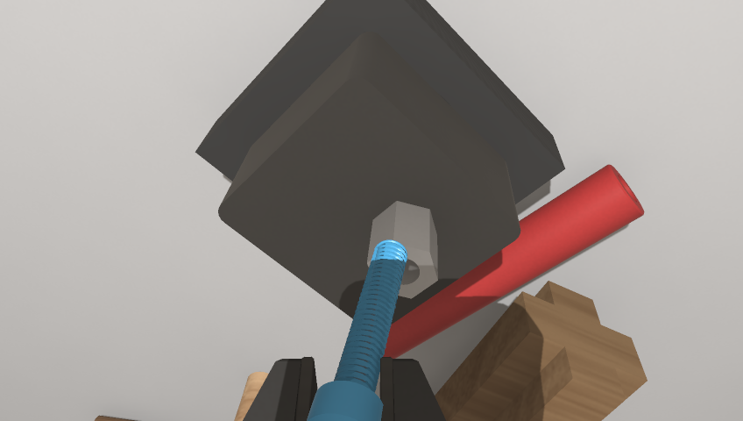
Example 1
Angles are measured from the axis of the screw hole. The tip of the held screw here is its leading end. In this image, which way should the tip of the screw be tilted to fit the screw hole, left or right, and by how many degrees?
Left, 7 degrees
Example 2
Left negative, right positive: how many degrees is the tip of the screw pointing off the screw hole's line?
7°
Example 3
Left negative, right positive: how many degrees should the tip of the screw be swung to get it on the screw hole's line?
-7°
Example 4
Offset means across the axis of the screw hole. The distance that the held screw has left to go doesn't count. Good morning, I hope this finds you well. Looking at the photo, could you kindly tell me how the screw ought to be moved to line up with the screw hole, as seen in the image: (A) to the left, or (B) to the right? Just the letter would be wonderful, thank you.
B
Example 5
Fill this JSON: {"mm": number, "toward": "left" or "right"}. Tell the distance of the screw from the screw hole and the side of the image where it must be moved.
{"mm": 2.3, "toward": "right"}
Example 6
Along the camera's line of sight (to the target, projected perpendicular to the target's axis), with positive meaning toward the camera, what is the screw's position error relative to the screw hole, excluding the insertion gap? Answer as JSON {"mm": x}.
{"mm": 4.6}
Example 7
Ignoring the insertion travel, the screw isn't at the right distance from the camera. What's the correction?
Move it farther from the camera.
